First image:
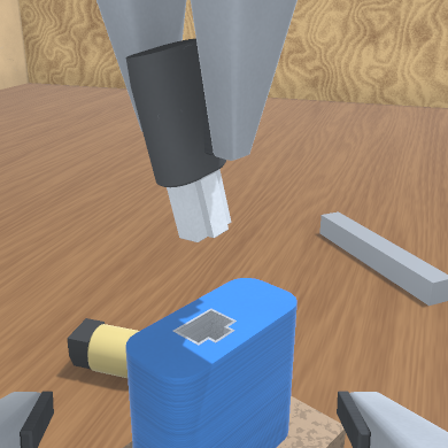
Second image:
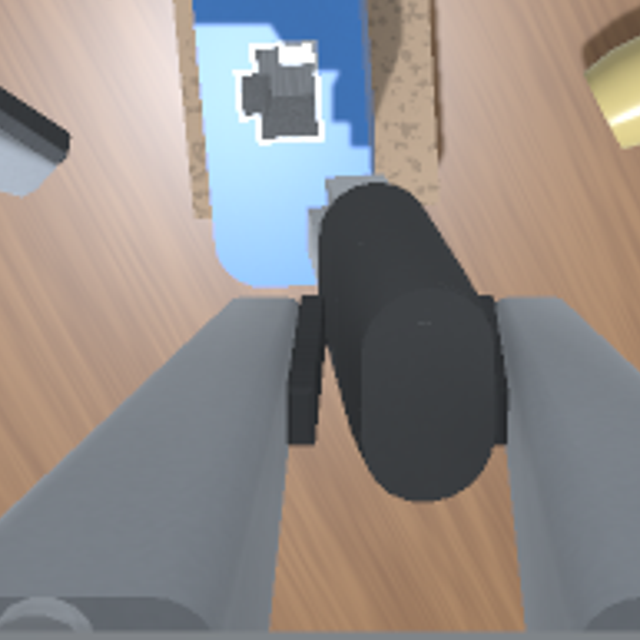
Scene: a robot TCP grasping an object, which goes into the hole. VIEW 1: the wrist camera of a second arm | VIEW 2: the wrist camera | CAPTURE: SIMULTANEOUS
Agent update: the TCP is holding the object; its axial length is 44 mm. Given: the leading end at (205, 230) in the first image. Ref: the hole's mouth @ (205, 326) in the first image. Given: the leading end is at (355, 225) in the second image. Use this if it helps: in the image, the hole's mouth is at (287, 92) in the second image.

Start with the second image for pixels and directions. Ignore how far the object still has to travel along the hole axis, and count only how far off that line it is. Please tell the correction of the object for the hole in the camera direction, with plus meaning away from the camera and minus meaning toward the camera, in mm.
-7.8 mm
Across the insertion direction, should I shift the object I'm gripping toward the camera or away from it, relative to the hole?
I should shift it toward the camera.
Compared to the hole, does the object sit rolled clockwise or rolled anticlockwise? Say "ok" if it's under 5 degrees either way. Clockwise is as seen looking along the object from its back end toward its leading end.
ok
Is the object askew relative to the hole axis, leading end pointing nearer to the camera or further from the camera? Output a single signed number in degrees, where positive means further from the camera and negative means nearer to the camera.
9.5
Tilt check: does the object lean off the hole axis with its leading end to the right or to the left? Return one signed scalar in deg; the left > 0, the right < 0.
7.3
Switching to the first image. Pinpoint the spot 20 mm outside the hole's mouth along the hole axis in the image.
(204, 249)
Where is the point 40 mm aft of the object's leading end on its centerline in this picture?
(166, 66)
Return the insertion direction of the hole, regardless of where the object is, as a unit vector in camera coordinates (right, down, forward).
[0.01, 0.92, 0.38]
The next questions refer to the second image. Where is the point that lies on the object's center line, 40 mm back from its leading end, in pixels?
(419, 374)
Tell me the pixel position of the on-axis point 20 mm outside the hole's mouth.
(275, 155)
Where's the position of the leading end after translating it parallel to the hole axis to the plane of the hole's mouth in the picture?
(357, 157)
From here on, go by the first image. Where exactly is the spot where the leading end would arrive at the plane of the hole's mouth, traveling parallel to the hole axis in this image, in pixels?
(206, 298)
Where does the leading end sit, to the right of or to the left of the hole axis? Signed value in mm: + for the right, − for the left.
0.3
